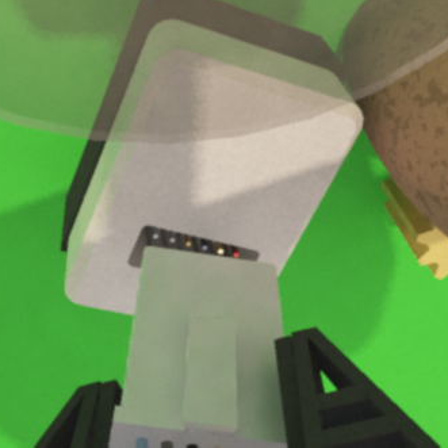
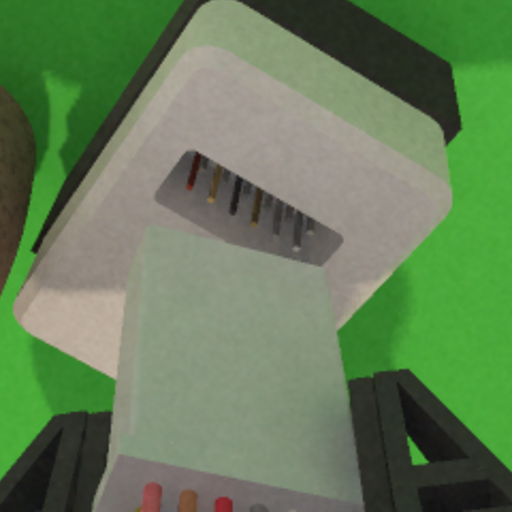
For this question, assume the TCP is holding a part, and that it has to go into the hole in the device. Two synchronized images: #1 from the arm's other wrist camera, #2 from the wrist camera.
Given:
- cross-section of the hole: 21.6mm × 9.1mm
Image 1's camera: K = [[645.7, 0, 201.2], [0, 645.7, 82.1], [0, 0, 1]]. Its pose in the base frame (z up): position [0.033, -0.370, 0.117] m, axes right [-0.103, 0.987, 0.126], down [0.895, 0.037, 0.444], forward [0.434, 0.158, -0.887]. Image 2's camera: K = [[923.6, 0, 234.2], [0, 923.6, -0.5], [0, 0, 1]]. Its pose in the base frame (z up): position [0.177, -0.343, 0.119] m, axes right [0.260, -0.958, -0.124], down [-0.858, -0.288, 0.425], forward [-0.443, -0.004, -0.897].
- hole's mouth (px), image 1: (194, 258)
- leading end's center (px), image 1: (206, 273)
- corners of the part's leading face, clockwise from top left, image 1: (145, 244), (277, 263), (265, 300), (138, 283)
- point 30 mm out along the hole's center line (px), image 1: (221, 417)
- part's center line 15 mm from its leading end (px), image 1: (205, 353)
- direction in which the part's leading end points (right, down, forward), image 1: [0.02, -0.48, 0.88]
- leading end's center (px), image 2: (227, 273)
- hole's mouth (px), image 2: (248, 218)
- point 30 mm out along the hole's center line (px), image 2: (210, 436)
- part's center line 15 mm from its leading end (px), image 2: (230, 379)
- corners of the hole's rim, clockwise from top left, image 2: (188, 146), (347, 238), (304, 286), (150, 198)
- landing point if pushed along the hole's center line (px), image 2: (234, 234)
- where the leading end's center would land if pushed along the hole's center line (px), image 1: (201, 245)
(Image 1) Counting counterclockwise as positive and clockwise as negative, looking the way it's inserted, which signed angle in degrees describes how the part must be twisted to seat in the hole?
-12.6°
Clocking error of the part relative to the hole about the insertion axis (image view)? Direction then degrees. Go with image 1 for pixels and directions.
CCW 12.6 deg
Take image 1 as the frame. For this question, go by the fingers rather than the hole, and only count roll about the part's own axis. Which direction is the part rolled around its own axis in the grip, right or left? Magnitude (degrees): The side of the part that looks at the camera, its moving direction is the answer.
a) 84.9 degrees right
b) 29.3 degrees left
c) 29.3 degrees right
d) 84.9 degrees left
c
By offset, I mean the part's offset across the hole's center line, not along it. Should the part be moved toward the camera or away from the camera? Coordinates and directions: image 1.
away from the camera
